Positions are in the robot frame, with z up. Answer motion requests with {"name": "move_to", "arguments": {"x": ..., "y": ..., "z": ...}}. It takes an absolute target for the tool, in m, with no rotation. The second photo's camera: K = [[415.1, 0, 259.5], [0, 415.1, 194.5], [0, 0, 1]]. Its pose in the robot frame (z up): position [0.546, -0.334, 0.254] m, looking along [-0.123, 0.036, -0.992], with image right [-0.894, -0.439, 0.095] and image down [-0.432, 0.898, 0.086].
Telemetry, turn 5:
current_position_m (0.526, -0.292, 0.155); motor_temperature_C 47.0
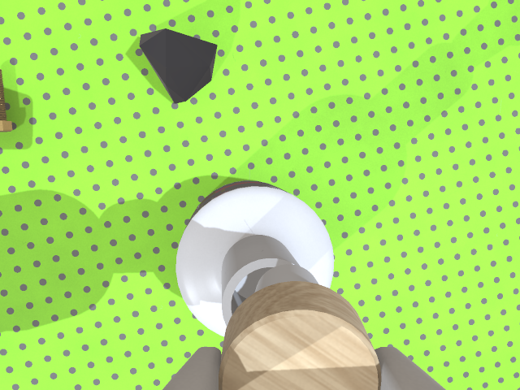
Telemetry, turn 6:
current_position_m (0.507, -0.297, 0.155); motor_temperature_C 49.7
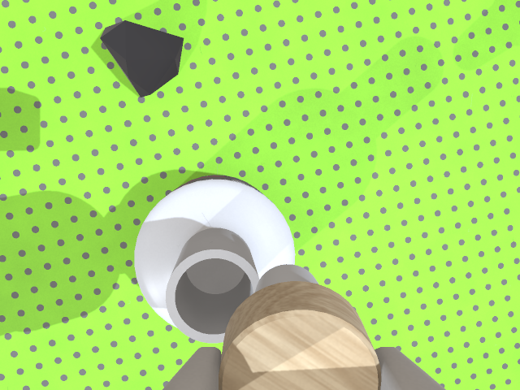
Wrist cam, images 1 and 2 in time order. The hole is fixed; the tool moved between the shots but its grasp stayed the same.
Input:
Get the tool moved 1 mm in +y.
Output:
{"name": "move_to", "arguments": {"x": 0.507, "y": -0.296, "z": 0.155}}
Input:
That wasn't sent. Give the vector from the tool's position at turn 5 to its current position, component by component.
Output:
(-0.019, -0.005, 0.000)
